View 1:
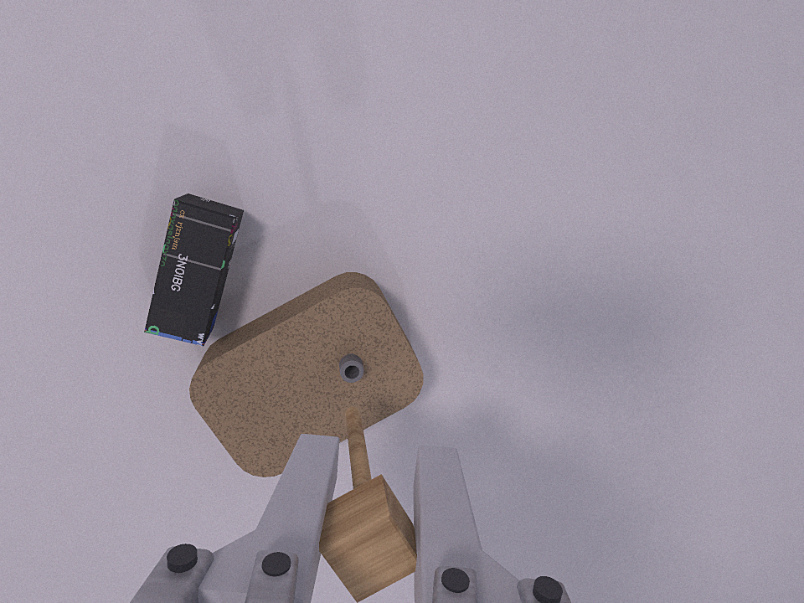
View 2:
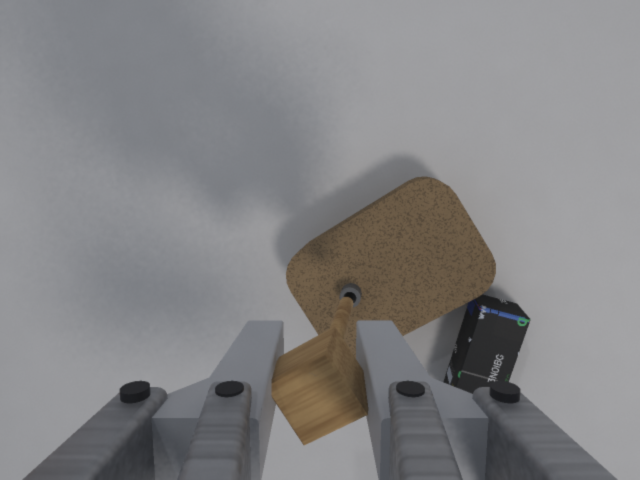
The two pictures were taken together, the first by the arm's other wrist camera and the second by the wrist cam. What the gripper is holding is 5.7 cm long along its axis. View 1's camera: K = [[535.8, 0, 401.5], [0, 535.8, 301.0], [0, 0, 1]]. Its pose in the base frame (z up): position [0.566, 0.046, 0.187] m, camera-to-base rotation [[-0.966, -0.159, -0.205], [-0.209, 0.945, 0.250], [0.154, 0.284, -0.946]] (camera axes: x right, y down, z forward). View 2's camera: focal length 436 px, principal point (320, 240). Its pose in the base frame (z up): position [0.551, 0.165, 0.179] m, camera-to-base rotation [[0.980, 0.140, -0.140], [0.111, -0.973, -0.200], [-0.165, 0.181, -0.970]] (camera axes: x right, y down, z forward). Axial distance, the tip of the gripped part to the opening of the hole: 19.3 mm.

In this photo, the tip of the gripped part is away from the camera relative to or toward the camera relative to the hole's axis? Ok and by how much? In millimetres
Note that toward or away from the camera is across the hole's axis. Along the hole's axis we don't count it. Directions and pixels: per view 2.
toward, 4 mm
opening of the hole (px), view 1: (352, 372)
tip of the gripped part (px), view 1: (352, 413)
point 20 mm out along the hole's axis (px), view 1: (356, 400)
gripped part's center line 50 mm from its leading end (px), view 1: (369, 533)
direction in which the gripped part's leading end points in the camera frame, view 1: [-0.15, -0.28, 0.95]
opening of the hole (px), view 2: (349, 298)
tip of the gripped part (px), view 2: (346, 303)
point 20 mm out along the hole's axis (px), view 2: (343, 317)
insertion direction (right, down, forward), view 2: [0.16, -0.18, 0.97]
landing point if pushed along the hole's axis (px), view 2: (352, 286)
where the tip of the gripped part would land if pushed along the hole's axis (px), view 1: (348, 384)

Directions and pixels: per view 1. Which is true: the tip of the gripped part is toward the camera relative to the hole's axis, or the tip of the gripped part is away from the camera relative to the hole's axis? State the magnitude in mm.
away, 4 mm

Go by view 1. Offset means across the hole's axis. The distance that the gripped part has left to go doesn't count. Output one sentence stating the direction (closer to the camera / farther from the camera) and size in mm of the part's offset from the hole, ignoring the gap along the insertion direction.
The part is 4 mm farther from the camera.
